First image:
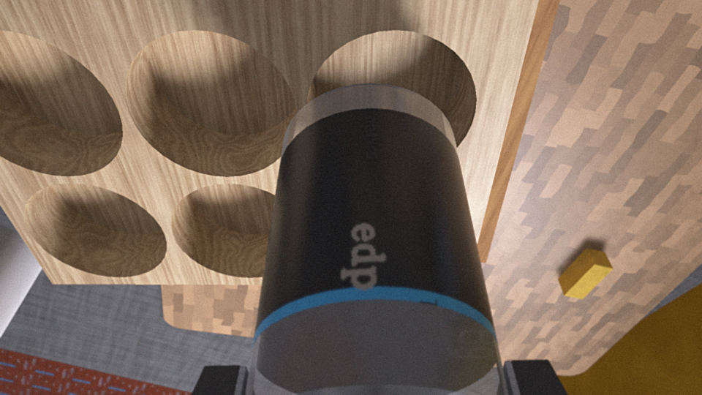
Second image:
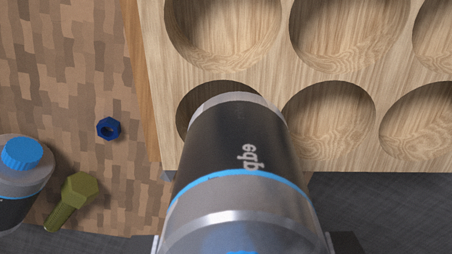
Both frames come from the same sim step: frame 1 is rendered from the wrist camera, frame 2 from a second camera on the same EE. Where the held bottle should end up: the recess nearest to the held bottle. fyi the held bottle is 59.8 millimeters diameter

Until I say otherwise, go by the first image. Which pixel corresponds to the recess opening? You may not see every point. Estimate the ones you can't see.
(391, 112)
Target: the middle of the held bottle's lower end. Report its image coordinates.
(368, 151)
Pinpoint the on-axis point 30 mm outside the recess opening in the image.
(395, 161)
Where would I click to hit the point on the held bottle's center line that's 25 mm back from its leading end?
(369, 204)
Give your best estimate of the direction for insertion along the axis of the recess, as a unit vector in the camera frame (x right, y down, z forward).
[0.01, -0.67, 0.74]
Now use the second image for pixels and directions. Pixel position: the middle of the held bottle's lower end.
(237, 136)
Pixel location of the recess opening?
(223, 123)
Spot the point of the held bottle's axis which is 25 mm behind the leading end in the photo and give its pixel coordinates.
(238, 160)
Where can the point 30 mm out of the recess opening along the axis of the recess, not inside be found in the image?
(222, 152)
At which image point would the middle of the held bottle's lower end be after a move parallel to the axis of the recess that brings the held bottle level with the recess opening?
(236, 118)
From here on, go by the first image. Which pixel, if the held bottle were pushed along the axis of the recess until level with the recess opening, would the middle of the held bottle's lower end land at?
(367, 120)
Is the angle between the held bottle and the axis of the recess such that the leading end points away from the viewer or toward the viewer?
toward
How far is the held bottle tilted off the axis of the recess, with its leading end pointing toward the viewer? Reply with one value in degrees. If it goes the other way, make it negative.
6
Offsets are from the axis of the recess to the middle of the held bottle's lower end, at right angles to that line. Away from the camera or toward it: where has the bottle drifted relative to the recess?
Away from it
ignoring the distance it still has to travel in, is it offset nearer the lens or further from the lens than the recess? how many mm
further from the lens, 3.0 mm
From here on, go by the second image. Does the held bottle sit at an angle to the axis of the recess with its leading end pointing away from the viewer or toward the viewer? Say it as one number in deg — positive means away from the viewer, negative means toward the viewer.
6
